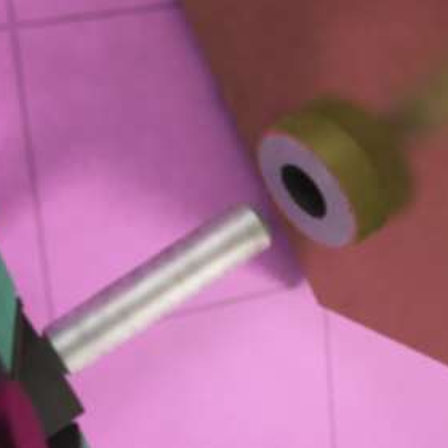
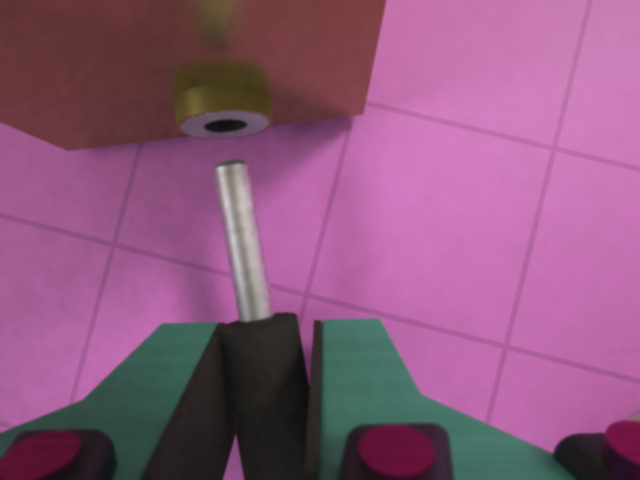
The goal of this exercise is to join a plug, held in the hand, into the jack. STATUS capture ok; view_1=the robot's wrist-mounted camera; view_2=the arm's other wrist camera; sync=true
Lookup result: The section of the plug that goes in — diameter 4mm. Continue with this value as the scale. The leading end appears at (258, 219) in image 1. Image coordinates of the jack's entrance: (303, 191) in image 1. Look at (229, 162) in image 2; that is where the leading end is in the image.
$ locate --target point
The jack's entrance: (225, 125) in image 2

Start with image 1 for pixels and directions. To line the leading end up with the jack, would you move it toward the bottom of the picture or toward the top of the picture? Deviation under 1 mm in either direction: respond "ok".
ok

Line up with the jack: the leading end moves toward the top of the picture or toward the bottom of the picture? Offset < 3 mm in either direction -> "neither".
neither

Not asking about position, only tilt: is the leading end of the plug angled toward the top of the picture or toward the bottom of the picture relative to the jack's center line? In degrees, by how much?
0°

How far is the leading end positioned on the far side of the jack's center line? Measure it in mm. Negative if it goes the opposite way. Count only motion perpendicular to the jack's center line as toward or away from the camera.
0

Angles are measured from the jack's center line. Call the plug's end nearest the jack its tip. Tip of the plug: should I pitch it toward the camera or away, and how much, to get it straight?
Away, 6°

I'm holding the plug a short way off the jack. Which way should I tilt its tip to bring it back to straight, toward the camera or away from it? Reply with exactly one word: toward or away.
away
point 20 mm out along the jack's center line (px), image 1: (76, 340)
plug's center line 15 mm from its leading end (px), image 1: (86, 333)
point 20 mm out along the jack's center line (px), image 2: (245, 306)
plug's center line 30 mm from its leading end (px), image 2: (275, 425)
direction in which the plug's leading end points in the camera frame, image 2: [-0.16, -0.99, -0.05]
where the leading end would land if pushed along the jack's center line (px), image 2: (225, 126)
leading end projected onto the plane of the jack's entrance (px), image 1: (302, 190)
